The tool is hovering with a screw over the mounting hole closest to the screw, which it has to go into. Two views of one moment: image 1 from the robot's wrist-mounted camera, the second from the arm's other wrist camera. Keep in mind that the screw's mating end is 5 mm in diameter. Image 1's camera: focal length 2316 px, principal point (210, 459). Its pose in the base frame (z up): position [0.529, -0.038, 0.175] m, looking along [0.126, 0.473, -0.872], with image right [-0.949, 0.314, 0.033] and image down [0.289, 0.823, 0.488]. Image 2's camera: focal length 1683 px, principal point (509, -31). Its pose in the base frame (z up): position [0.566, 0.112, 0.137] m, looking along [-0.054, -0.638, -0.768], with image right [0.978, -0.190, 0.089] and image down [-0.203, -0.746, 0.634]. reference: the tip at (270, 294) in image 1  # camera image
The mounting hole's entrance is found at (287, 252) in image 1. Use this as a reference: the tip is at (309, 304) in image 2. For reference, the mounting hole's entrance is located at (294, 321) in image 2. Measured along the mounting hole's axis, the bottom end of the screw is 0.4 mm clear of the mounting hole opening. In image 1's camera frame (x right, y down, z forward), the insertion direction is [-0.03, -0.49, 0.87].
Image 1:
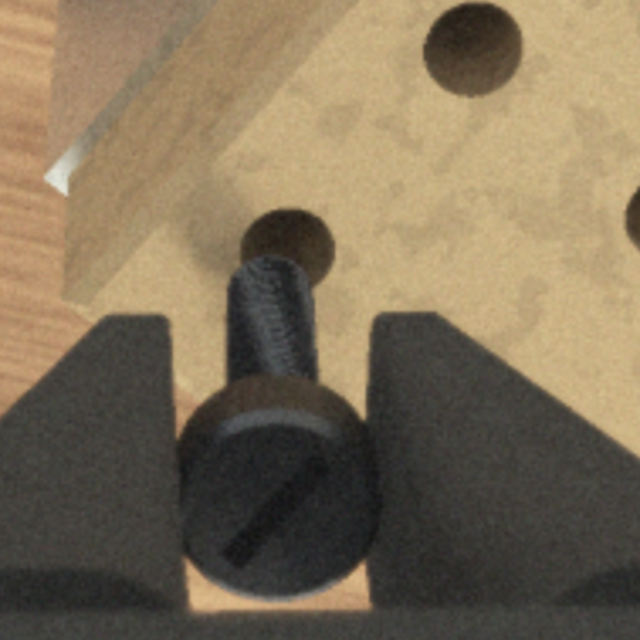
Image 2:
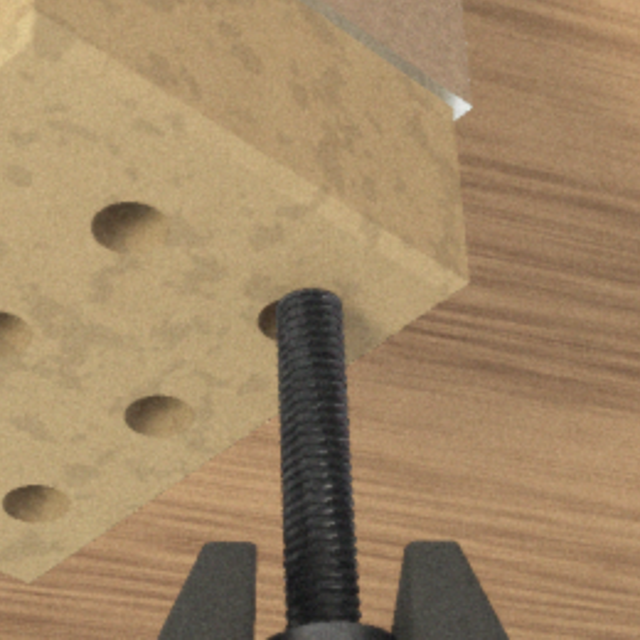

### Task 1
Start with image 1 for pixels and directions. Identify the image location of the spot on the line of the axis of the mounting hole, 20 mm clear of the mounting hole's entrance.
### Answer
(312, 419)
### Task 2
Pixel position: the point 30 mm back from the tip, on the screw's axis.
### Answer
(276, 506)
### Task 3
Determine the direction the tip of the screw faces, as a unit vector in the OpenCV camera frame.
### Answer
[0.01, -0.38, 0.92]
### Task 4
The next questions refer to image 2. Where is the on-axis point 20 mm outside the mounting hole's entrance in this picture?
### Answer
(291, 563)
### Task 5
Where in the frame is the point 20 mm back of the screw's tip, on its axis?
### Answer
(320, 566)
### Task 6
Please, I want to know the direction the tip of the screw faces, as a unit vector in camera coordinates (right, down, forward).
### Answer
[-0.12, -0.72, 0.68]
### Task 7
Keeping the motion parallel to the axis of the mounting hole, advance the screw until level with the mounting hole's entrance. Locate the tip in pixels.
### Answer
(309, 300)
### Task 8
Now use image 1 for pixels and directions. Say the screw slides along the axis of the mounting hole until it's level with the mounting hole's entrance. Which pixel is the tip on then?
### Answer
(269, 291)
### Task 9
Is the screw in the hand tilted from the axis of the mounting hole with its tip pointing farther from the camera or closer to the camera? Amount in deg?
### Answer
farther, 7 degrees
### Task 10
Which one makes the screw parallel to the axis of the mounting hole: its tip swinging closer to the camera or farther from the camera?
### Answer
closer
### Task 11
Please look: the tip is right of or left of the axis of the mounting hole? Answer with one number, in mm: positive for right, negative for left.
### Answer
-1
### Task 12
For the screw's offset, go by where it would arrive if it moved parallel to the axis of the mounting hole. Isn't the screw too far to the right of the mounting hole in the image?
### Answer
No
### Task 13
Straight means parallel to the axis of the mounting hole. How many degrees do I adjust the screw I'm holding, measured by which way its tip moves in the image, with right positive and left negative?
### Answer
-2°
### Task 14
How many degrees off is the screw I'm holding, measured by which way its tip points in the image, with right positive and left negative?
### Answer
2°
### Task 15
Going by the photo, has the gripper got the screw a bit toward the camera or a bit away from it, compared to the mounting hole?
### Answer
A bit away from the camera, 2 mm.
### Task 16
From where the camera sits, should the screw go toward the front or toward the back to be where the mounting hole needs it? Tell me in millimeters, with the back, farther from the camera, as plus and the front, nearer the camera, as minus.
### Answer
-2 mm
